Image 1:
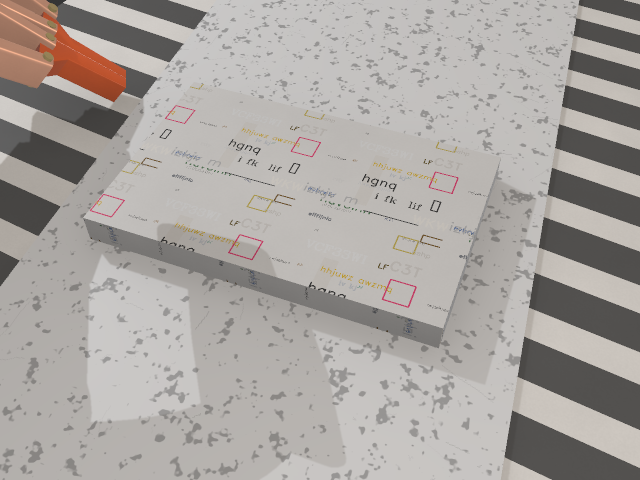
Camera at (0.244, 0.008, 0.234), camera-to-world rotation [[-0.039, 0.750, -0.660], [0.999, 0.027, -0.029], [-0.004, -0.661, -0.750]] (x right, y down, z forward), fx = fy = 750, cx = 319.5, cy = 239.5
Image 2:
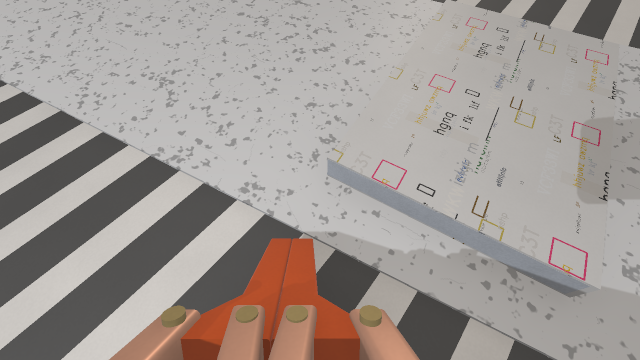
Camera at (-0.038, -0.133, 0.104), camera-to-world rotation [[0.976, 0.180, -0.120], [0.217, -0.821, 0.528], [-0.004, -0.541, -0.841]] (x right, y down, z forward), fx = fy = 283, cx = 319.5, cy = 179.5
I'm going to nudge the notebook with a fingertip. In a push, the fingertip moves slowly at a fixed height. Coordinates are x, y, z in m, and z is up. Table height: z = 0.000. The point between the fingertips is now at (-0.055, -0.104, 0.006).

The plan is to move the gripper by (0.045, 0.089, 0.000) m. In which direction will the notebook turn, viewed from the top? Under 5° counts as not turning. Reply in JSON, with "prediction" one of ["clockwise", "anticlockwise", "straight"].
{"prediction": "clockwise"}

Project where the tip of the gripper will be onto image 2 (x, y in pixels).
(427, 102)
